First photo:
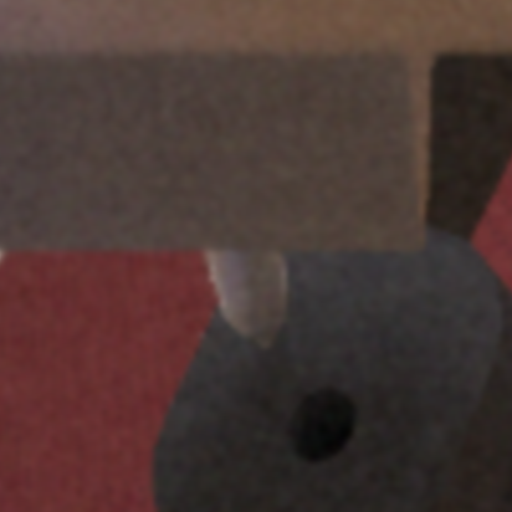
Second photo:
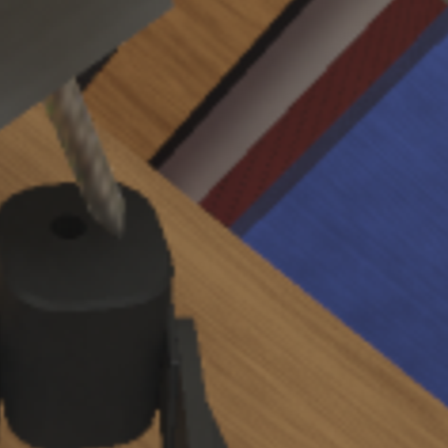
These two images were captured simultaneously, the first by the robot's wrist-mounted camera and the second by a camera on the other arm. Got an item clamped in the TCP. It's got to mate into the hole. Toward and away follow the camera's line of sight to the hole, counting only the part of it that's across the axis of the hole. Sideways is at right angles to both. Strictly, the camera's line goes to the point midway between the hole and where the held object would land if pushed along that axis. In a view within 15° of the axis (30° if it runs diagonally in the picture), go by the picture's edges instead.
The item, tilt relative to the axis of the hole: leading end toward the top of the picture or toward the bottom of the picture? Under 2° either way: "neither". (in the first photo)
down
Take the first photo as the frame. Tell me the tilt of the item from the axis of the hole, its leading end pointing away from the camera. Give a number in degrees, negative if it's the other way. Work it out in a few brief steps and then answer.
Leading end at (267, 343)
10 mm back along its center line: (250, 277)
If it were straight, that would be at (196, 282)
The difference has a component of 32.1 px nearer to the camera
At about 12.06 px/mm, that's 32.1 / 12.06 = 2.7 mm
Its back end leans asin(2.7 / 10) = 16° that way, so its leading end points further from the camera
Final answer: +16
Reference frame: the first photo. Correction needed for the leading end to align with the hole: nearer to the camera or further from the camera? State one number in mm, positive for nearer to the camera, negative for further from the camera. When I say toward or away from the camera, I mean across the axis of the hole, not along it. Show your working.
The first photo: leading end at (267, 343), hole at (321, 424)
The second photo: leading end at (119, 238), hole at (68, 226)
Let g be the gap along the axis, d the offset away from the first photo's camera, and s the offset downward in the first photo
s ≈ -1.7 mm
In the first photo it looks 6.2 mm out along the axis: 0.56 g + 0.83 d + 0.01 s = 6.2
In the second photo it looks -1.2 mm out along the axis: 0.74 g - 0.08 d + 0.67 s = -1.2
Solving: g = 0.7 mm, d = 7.0 mm
Final answer: +7.0
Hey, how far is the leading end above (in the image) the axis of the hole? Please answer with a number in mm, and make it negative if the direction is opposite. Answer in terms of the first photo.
+1.7
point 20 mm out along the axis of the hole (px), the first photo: (169, 299)
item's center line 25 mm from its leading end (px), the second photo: (69, 117)
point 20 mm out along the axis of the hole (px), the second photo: (73, 106)
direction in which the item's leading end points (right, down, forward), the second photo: [0.31, 0.56, 0.77]
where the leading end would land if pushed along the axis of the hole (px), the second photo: (119, 241)
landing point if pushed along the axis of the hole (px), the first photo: (271, 347)
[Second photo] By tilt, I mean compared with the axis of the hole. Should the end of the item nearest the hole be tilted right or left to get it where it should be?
left
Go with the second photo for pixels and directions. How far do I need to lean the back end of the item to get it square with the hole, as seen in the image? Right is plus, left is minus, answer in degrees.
17°
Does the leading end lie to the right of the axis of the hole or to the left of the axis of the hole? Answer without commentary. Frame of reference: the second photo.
right
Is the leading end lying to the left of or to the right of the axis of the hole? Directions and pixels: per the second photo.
right
